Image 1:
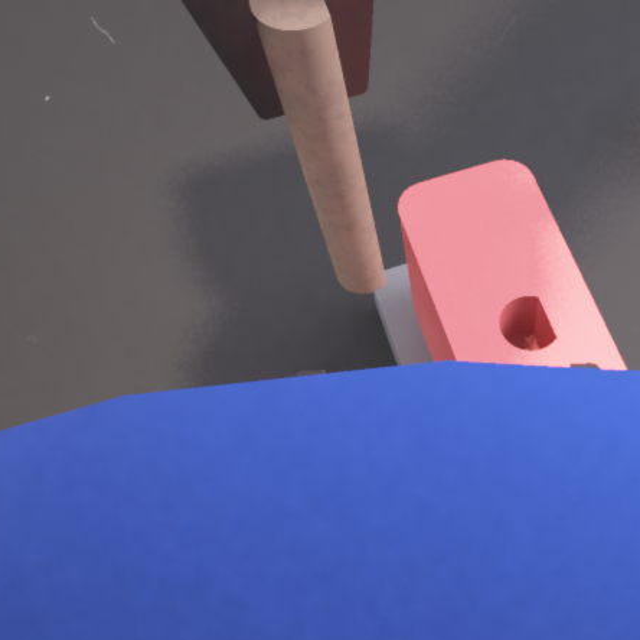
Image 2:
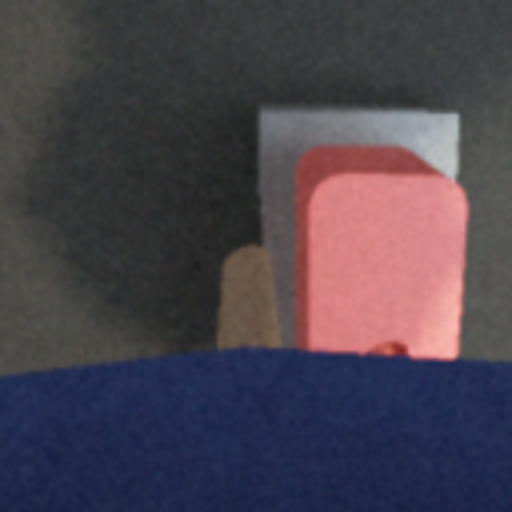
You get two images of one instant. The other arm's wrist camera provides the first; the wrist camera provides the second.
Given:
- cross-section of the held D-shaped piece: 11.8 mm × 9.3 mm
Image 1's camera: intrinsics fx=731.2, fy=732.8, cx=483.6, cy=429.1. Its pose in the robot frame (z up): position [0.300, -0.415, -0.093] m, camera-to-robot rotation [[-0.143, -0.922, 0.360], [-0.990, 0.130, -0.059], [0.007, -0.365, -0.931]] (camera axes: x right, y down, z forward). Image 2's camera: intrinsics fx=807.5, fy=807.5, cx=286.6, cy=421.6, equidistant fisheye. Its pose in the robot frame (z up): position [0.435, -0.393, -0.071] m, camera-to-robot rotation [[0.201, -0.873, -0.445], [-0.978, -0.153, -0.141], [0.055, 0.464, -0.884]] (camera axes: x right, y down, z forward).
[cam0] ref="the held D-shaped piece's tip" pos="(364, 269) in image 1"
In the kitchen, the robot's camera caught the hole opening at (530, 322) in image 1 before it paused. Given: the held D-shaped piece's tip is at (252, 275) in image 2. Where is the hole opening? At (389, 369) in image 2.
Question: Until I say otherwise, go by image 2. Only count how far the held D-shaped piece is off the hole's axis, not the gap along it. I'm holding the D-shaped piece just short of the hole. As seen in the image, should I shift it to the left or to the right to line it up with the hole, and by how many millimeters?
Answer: To the right, 21.8 mm
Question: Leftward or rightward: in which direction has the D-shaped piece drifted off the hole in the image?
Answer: Leftward
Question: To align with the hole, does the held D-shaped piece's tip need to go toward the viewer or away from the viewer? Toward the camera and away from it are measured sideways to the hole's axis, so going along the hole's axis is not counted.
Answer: Away
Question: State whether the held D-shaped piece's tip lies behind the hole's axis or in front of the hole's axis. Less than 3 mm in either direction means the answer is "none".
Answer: In front
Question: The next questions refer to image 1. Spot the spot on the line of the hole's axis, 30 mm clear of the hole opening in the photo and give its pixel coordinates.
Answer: (542, 233)
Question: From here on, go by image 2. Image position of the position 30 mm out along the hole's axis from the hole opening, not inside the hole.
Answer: (417, 437)
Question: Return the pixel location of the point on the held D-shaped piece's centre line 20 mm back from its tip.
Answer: (254, 309)
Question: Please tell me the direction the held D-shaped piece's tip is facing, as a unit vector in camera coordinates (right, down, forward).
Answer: [-0.06, -0.46, 0.88]
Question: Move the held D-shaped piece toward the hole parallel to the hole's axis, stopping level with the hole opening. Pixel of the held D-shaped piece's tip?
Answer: (252, 271)
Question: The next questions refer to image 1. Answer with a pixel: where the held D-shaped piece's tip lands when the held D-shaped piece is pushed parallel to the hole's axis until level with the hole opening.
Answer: (366, 276)
